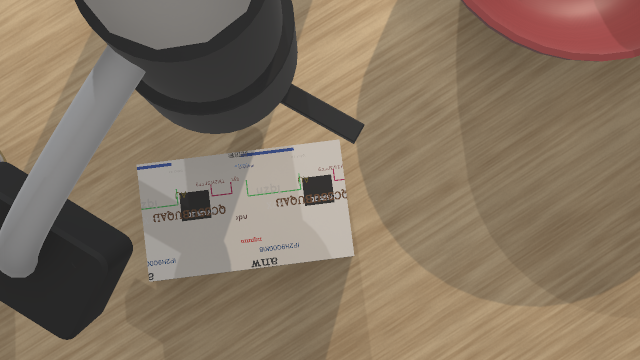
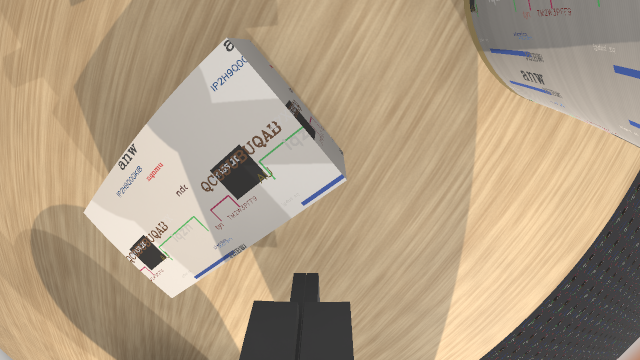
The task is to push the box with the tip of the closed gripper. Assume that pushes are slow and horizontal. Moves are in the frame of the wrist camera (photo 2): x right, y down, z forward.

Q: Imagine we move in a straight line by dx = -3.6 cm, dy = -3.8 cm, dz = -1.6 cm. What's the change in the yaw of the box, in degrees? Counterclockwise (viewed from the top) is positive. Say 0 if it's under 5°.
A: 0

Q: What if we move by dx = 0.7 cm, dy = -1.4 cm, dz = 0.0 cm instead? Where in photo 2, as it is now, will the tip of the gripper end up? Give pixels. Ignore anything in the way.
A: [325, 260]

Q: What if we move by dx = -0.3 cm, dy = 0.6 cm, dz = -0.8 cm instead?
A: [299, 311]
